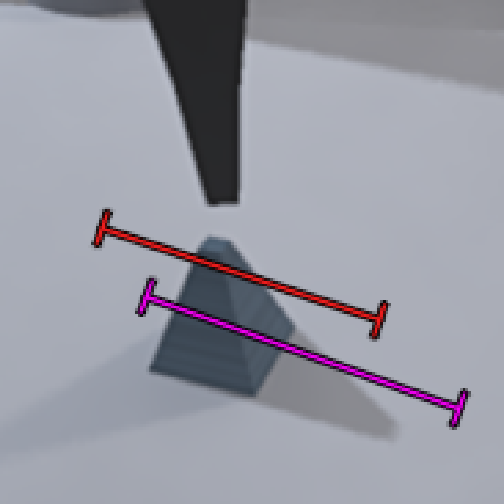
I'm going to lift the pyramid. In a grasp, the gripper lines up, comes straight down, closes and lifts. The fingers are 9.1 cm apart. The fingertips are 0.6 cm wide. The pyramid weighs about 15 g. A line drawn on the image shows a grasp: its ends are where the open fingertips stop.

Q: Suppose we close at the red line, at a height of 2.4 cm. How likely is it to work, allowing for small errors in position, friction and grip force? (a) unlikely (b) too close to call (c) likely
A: c
